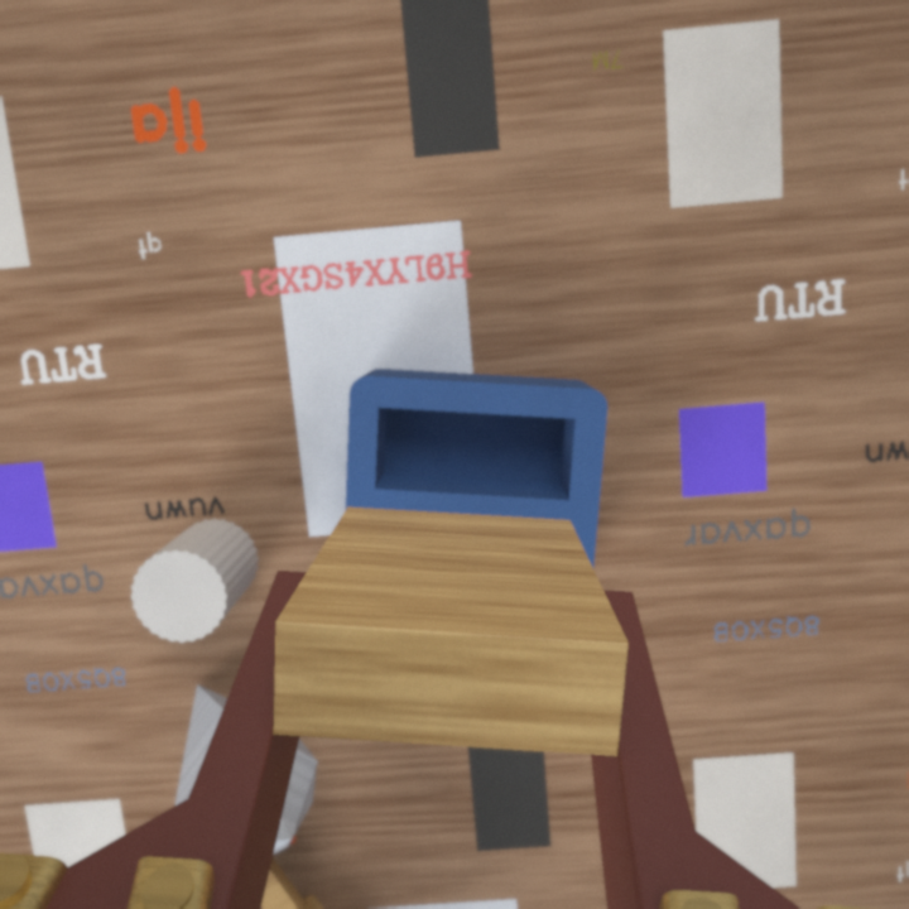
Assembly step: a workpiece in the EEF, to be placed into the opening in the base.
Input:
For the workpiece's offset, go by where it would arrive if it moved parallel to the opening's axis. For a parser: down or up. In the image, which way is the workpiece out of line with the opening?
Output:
down
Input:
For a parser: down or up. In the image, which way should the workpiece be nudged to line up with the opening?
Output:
up
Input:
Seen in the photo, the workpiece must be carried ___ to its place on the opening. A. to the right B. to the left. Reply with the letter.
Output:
A
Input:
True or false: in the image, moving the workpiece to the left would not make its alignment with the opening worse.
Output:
False
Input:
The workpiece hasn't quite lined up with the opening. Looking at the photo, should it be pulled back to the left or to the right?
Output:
It should be pulled back to the right.
